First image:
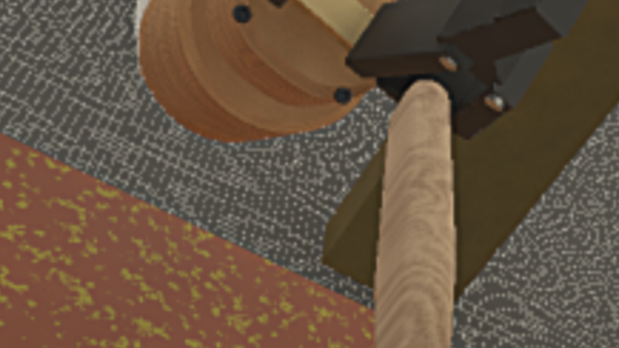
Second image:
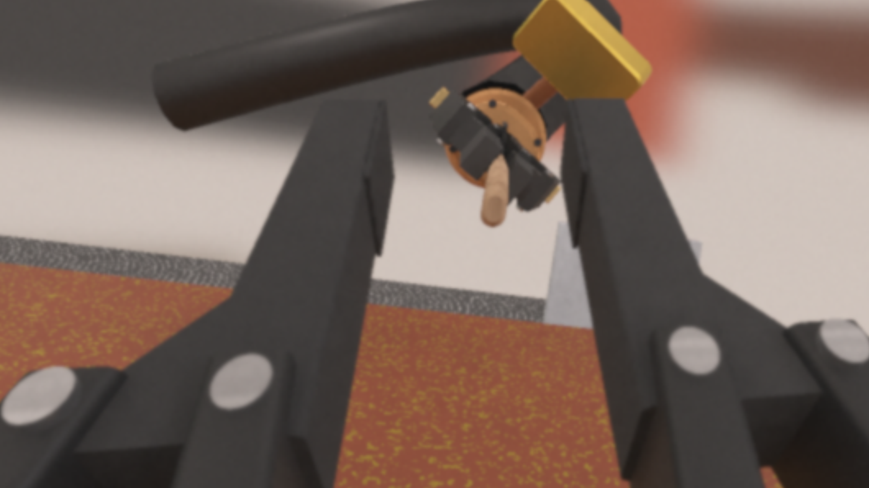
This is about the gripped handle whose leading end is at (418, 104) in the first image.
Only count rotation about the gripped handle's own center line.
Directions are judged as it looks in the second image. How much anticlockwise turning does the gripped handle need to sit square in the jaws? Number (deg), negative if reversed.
-32

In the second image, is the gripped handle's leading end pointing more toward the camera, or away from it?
Toward

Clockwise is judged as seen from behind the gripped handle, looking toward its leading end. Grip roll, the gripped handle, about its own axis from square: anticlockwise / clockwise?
Clockwise

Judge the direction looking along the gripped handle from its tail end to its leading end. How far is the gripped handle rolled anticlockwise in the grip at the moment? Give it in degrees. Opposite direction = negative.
-32
